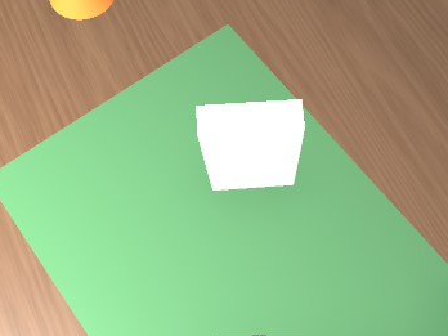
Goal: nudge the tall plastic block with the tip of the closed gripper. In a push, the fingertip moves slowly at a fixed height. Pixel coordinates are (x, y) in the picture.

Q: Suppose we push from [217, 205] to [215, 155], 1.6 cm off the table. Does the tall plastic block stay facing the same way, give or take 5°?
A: No
